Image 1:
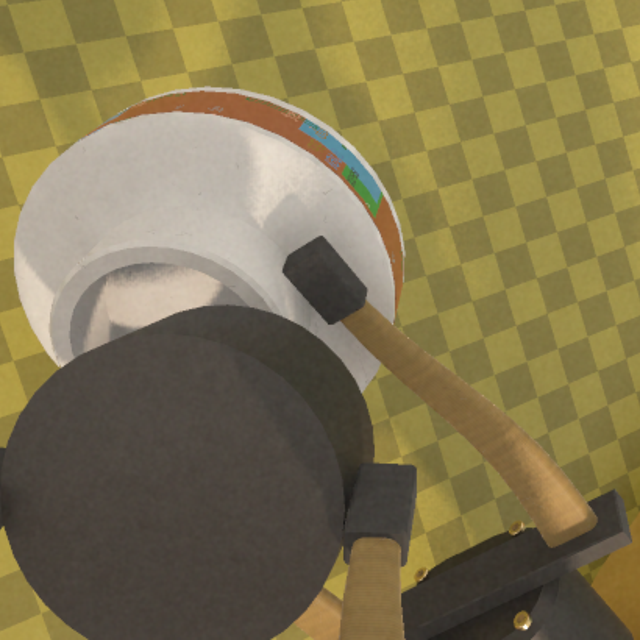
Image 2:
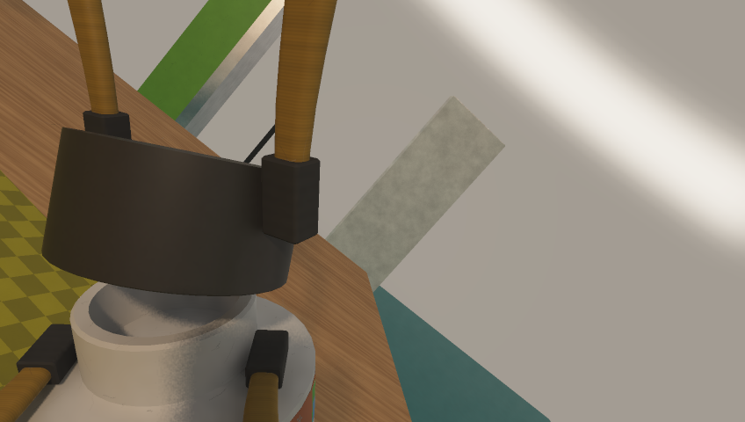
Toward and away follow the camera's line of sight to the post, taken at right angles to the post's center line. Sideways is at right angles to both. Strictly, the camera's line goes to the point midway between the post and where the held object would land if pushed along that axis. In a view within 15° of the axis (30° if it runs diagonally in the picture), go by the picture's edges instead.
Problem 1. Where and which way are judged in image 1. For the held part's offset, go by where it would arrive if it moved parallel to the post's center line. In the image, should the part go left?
Yes

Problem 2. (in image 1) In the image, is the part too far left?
No

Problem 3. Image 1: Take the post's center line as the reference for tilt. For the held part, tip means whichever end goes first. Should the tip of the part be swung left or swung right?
It should be swung left.

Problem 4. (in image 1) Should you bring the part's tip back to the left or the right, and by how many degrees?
The left, 11°

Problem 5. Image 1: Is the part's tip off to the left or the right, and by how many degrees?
The right, 11°

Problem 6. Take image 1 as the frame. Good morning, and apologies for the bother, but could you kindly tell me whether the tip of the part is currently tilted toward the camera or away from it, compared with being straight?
Away

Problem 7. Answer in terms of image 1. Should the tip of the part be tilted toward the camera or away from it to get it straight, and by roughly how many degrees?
Toward the camera, 16°

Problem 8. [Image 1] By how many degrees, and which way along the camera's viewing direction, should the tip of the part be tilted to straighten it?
16° toward the camera
